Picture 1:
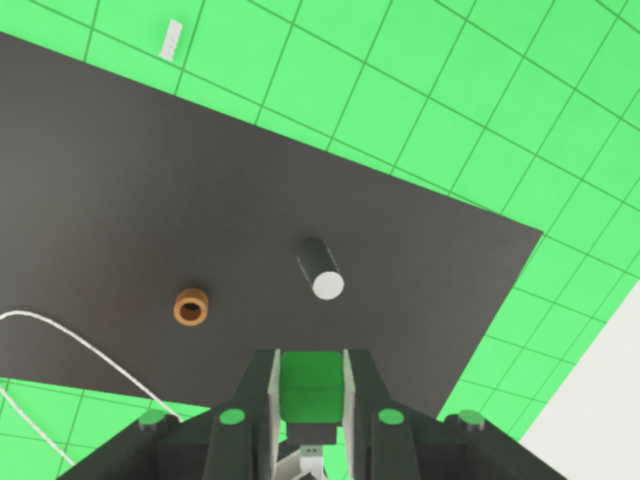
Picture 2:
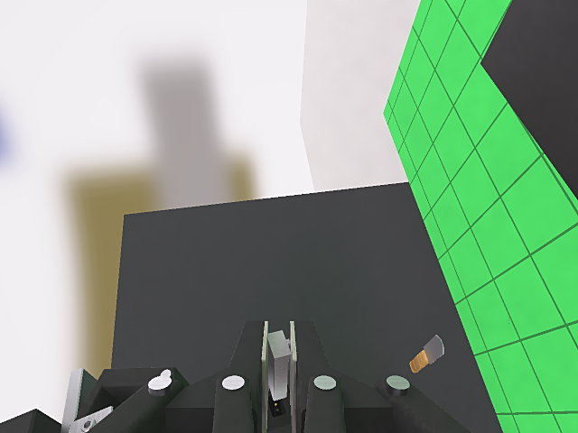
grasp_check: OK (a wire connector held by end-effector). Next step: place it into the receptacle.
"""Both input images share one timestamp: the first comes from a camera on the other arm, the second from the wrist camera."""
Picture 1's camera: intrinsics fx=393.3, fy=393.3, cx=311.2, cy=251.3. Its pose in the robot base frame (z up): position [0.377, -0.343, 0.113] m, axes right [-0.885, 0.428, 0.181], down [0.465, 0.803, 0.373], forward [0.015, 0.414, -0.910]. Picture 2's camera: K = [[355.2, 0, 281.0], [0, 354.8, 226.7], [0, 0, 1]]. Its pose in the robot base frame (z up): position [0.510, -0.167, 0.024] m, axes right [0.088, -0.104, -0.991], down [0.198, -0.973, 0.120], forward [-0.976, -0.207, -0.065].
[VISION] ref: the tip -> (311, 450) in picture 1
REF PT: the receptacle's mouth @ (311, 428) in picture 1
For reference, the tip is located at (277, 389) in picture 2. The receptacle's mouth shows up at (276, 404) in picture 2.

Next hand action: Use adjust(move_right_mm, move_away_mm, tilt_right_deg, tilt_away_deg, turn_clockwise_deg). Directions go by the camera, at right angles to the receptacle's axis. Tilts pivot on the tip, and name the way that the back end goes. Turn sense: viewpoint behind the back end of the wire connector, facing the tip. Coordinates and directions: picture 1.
adjust(0.0, -0.1, 0, 0, 0)
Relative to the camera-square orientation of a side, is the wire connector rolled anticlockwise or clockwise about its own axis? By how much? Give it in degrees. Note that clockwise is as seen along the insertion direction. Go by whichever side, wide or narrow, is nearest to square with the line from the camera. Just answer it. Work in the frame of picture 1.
anticlockwise, 0.6 deg
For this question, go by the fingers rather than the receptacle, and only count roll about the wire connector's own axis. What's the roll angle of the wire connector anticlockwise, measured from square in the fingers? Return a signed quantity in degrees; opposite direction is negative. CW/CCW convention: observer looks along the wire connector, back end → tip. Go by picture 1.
17.4
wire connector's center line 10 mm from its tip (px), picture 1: (311, 470)
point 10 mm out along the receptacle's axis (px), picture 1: (311, 450)
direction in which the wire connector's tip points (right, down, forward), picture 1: [-0.01, -0.89, -0.46]
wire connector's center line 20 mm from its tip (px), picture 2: (278, 352)
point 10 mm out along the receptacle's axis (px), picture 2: (276, 389)
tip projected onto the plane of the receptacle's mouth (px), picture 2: (276, 404)
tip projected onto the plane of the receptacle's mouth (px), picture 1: (311, 428)
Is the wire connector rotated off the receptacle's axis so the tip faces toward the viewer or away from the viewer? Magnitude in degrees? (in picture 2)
toward, 0.6 deg
